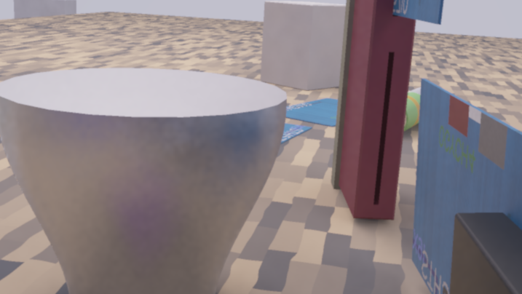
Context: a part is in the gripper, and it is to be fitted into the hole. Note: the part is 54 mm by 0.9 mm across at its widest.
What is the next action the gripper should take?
Twist the part 4° clockwise, as seen from its back end. Shift the part 1 mm left and 2 mm up in the image. Then guide it straight in.

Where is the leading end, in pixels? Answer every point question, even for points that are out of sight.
(417, 172)

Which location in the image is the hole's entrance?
(383, 130)

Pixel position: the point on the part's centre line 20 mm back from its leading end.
(437, 194)

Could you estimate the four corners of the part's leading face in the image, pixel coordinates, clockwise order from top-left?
(420, 83), (423, 83), (414, 255), (411, 255)

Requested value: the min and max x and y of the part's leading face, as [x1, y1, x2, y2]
[411, 83, 423, 255]

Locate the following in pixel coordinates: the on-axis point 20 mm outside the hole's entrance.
(396, 144)

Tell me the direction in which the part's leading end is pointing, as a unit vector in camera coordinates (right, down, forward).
[-0.01, -0.24, 0.97]

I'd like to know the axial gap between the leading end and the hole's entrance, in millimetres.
43 mm

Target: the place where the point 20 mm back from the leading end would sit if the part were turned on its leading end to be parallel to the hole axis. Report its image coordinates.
(437, 194)

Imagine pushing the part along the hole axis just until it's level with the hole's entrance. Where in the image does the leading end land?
(386, 136)
